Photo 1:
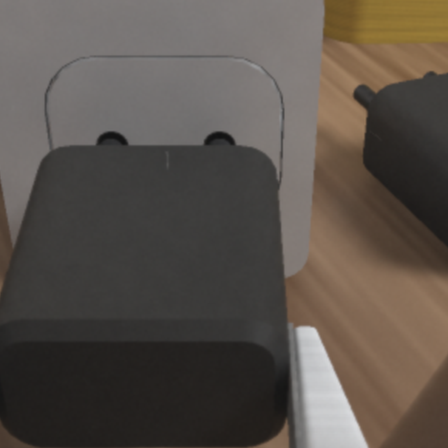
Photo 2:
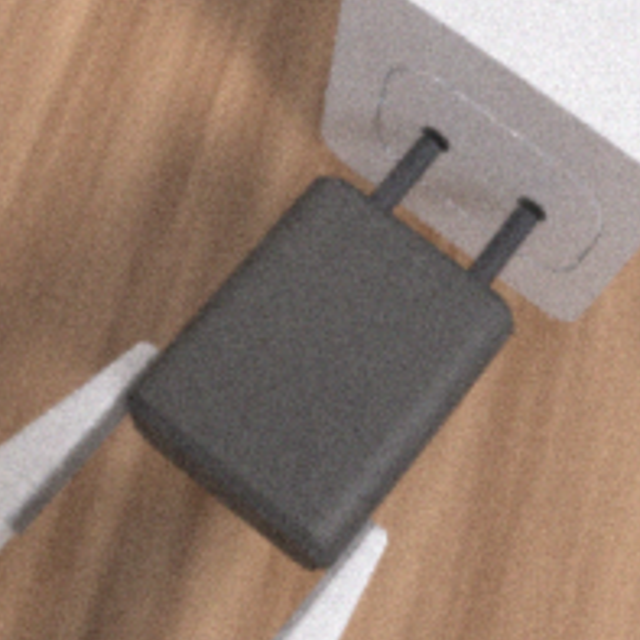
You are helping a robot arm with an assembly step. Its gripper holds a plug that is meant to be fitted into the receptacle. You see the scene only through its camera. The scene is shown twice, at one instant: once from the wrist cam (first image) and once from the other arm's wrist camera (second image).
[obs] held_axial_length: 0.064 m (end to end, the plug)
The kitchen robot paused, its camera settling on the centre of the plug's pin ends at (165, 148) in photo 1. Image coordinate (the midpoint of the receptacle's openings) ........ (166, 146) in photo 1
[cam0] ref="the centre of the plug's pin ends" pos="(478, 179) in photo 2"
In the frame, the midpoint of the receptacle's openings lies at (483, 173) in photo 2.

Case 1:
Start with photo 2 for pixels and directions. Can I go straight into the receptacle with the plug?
Yes. It's lined up and straight, so push it straight in.
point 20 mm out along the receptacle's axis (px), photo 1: (159, 206)
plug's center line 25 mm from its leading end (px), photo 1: (157, 227)
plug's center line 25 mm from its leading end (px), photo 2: (385, 295)
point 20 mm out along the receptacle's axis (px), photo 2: (410, 264)
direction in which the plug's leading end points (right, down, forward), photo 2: [0.64, -0.72, 0.29]
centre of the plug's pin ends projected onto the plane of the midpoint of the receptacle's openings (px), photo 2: (483, 173)
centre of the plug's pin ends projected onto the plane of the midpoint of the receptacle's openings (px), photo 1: (166, 144)
